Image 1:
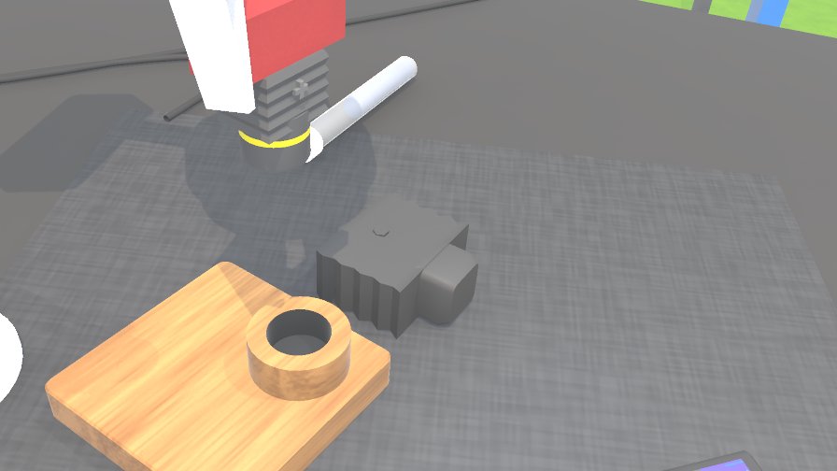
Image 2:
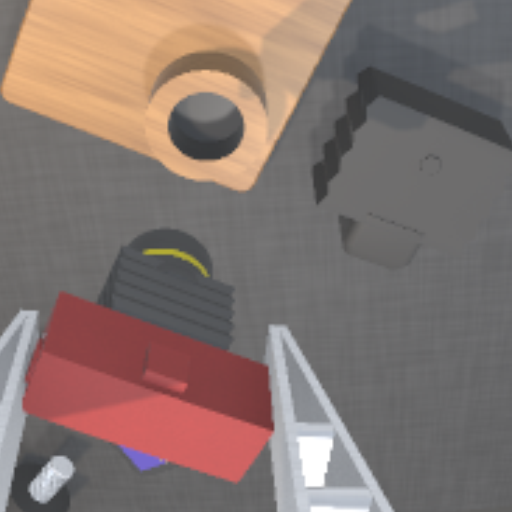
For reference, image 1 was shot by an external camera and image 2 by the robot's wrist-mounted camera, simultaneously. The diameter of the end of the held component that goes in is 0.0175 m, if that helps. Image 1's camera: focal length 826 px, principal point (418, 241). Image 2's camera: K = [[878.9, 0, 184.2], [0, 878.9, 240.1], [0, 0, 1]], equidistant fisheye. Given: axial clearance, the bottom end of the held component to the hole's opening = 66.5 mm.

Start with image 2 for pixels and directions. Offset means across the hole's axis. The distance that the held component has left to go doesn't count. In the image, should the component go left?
No
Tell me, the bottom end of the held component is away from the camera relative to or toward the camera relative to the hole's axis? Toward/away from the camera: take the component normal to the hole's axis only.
toward
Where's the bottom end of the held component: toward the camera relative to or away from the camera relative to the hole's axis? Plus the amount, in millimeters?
toward, 2.7 mm
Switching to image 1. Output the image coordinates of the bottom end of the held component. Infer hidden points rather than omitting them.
(275, 153)
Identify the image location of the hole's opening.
(299, 331)
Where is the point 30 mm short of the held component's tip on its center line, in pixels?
(271, 43)
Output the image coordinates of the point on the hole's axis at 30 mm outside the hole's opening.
(296, 256)
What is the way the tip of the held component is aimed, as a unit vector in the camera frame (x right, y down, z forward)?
[-0.07, 0.78, 0.62]
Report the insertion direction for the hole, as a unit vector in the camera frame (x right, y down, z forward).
[-0.07, 0.78, 0.62]
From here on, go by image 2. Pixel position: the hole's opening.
(206, 127)
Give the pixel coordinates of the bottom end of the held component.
(167, 264)
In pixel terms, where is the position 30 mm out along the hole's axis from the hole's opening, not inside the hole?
(200, 185)
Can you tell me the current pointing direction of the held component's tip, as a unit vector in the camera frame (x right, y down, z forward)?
[0.07, -0.55, 0.83]
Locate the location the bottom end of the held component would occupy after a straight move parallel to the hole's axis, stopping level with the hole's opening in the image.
(188, 115)
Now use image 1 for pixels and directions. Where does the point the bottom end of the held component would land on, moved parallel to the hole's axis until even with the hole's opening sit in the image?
(284, 339)
